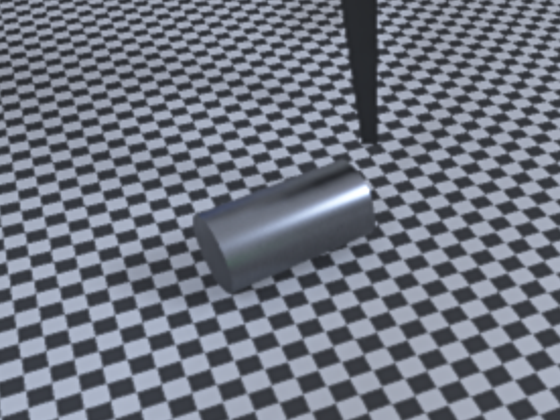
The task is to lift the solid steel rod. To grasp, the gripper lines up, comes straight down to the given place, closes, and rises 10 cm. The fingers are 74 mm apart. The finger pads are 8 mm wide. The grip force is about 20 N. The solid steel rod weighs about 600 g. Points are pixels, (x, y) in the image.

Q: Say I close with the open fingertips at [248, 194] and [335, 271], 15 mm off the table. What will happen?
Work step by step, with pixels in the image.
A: Way in: clear.
The fingers overlap it by 22 mm from their tips.
Width at the pads: 37 mm
Once gripped, the pads press on it head-on.
Weight: about 600 g
Center of mass: [286, 224], 2 mm horizontally from the middle of where it's gripped
The pads can hold that.
Answer: It's held firmly, and lifts cleanly.
